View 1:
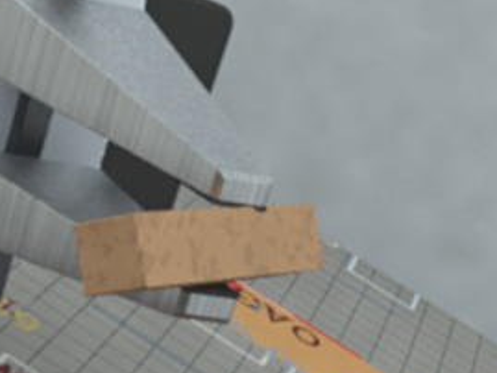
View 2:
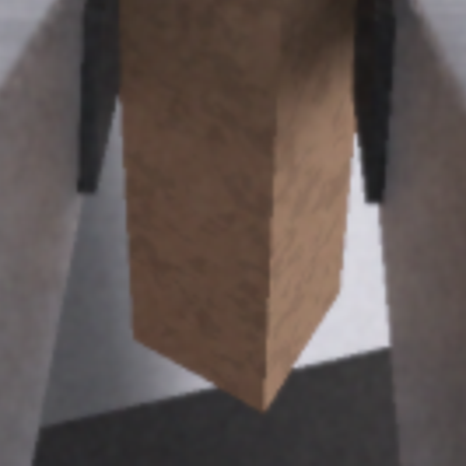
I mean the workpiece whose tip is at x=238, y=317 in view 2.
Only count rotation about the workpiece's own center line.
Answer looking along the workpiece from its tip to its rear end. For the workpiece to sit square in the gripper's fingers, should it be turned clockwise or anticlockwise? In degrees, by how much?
Clockwise, 29 deg

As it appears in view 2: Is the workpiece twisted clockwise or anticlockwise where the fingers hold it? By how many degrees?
Clockwise, 29 deg

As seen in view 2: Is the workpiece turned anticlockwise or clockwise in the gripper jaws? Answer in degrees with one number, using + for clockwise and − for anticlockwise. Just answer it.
29

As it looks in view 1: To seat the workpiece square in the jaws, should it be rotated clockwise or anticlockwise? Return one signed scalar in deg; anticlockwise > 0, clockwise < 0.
-29
